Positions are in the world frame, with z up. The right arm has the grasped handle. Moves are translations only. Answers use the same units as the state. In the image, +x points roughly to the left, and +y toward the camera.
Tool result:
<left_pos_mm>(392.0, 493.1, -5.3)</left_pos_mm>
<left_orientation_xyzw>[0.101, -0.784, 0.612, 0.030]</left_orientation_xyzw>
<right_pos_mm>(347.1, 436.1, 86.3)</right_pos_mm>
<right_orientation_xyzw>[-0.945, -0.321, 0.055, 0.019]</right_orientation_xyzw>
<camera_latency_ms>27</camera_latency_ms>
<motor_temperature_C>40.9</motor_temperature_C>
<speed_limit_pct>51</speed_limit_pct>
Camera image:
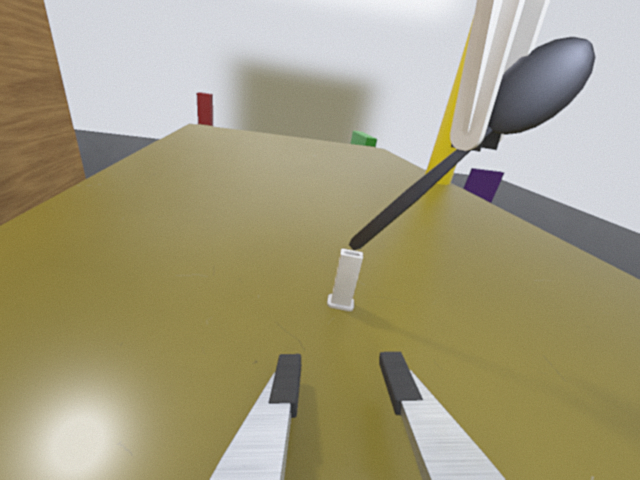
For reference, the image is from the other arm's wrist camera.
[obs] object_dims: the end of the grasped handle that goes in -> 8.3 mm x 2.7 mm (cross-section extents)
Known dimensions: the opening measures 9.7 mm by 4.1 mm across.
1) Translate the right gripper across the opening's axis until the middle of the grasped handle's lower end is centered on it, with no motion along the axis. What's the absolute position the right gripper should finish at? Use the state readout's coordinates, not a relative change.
(346.1, 437.4, 86.3)

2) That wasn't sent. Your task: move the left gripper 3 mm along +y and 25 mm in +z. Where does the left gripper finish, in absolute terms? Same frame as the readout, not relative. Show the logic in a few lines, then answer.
Now at (392.0, 493.1, -5.3)
Move by (0.0, 3.0, 25.0)
x: 392.0 + 0.0 = 392.0
y: 493.1 + 3.0 = 496.1
z: -5.3 + 25.0 = 19.7
So: (392.0, 496.1, 19.7)
